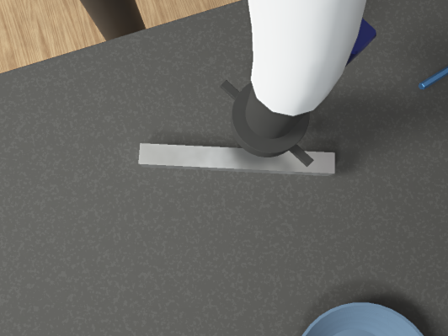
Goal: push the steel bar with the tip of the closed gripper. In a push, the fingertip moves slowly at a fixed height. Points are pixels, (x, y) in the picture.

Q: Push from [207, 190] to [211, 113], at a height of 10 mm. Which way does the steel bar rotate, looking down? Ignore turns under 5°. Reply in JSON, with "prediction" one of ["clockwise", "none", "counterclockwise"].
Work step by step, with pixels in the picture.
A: In the picture, it goes mostly up.
The center of mass is at [236, 160].
The push's line passes left of the center of mass.
Pushing up, left of the center of mass, turns it clockwise.
Answer: {"prediction": "clockwise"}
